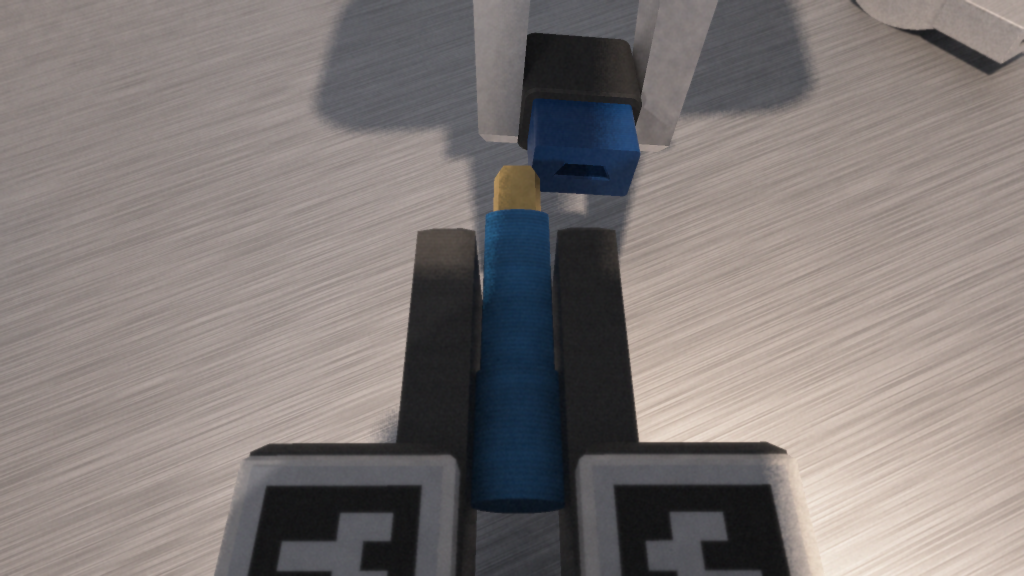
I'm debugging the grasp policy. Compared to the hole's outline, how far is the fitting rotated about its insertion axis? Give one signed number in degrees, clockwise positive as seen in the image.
-5°
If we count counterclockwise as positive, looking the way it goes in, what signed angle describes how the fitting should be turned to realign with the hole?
-5°
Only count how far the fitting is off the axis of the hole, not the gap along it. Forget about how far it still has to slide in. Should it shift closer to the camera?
No
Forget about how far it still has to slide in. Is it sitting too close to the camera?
Yes
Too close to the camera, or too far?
Too close.
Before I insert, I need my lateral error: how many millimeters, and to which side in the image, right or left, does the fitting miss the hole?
9.0 mm, left
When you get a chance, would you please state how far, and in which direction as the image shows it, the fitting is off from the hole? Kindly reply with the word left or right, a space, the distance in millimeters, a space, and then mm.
left 9.0 mm
